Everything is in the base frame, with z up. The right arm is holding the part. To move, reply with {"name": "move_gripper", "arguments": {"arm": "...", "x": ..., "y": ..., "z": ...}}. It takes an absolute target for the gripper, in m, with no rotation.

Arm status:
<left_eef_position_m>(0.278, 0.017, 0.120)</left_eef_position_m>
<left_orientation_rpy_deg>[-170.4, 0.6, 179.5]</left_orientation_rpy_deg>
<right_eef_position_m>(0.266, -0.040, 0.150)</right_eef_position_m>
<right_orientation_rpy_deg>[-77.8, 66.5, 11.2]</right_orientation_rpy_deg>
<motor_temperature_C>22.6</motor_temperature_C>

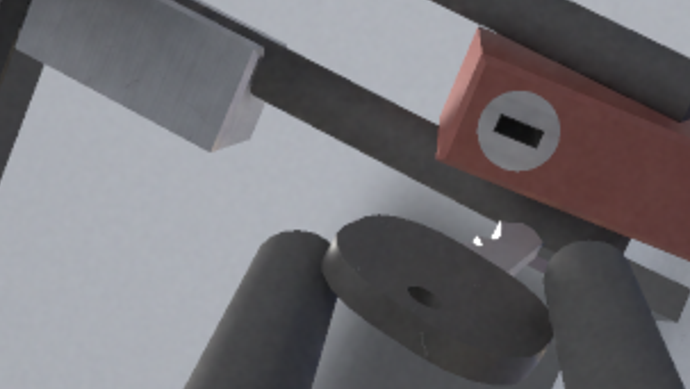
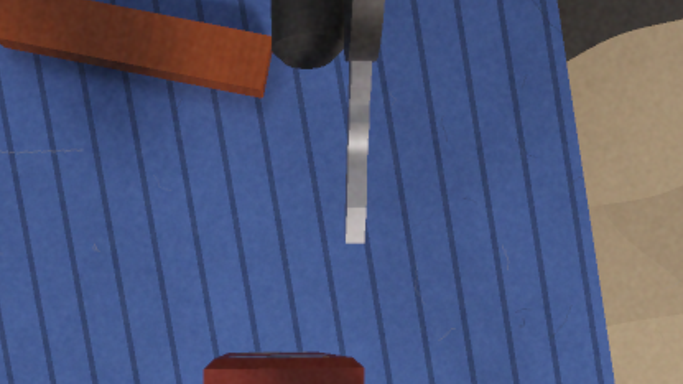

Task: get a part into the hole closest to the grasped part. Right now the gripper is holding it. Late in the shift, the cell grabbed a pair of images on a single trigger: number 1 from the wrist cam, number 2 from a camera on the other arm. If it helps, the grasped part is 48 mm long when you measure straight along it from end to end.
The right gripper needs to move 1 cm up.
{"name": "move_gripper", "arguments": {"arm": "right", "x": 0.266, "y": -0.040, "z": 0.160}}
